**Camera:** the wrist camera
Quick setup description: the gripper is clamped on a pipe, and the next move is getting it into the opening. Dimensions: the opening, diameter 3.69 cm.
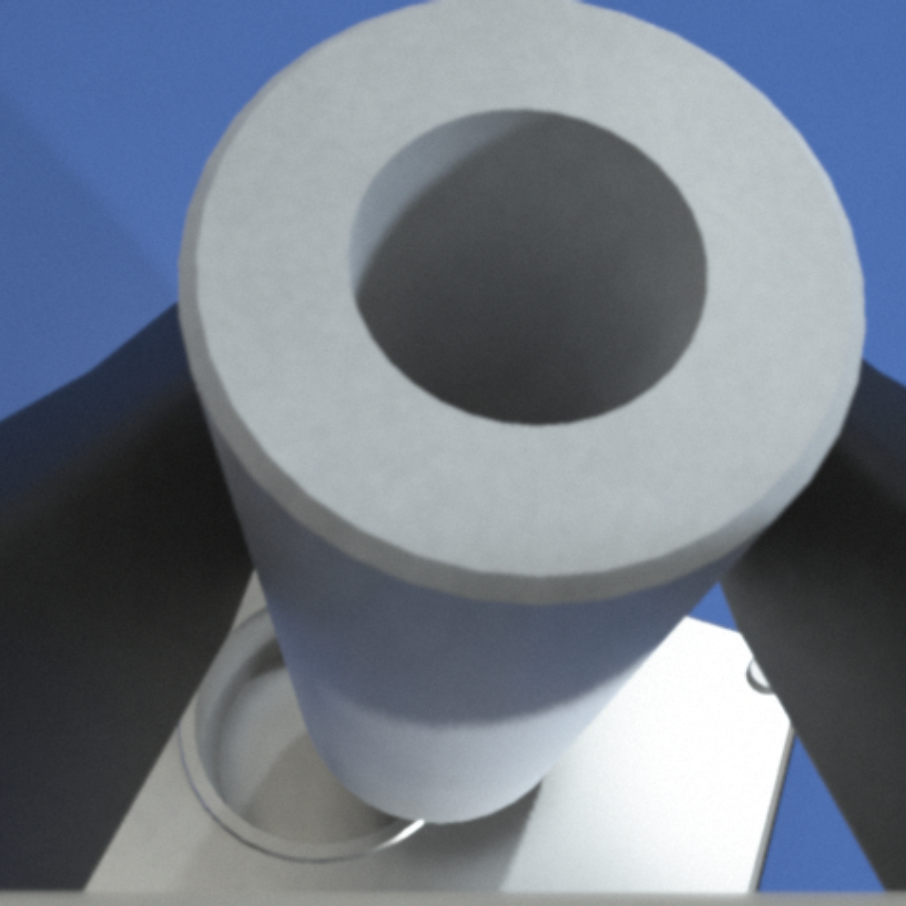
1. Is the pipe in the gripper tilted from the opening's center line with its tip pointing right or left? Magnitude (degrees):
3° left
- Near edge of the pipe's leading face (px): (473, 818)
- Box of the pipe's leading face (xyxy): [299, 544, 578, 822]
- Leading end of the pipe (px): (440, 678)
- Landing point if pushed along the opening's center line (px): (444, 713)
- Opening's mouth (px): (327, 709)
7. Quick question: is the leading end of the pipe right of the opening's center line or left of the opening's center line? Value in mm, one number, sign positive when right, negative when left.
15.6
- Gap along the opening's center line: 14.5 mm
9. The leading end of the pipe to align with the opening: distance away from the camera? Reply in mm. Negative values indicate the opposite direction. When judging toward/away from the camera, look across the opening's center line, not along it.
4.8
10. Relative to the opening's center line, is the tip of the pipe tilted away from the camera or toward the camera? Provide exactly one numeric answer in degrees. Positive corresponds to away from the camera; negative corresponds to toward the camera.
9
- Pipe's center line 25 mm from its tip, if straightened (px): (431, 601)
